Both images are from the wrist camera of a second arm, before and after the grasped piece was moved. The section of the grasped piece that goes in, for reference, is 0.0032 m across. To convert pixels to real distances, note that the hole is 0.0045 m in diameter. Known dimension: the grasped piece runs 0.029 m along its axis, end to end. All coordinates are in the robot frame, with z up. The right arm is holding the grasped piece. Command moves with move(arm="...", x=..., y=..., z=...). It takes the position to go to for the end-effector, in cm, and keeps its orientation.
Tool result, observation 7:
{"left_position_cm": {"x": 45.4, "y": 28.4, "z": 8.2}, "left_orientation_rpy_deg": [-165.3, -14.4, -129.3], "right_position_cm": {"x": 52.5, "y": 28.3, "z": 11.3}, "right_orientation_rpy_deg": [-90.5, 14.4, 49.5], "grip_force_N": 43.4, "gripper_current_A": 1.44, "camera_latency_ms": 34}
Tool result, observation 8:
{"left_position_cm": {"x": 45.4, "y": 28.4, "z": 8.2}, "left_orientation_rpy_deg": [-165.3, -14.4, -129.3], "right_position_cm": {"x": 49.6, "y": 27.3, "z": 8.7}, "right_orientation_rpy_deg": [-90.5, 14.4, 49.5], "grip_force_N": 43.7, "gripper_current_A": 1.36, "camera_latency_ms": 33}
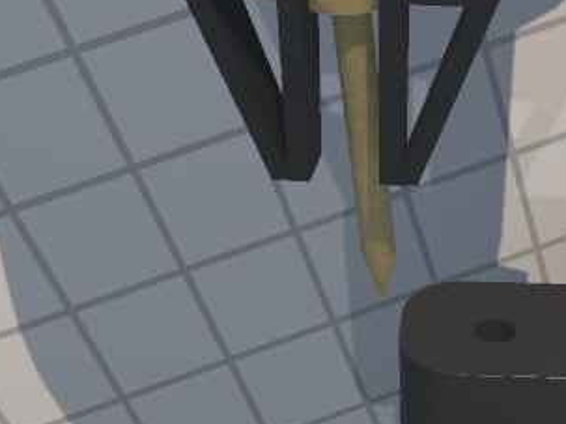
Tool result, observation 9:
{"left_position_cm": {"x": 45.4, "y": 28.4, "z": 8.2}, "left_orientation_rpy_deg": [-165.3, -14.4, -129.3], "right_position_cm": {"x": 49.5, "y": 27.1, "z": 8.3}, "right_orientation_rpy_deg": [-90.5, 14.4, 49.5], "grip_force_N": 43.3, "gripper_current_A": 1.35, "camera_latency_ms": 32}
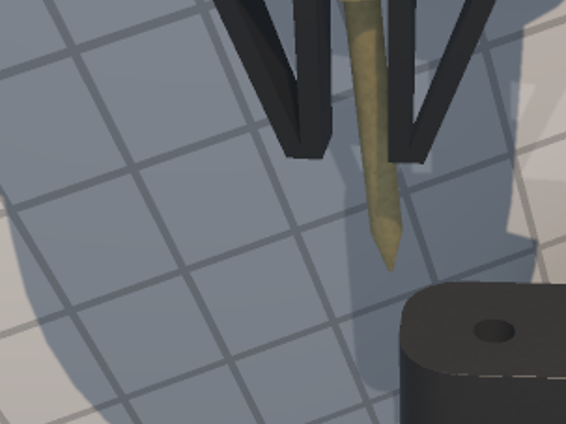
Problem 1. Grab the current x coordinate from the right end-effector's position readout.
49.5 cm

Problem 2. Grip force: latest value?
43.3 N
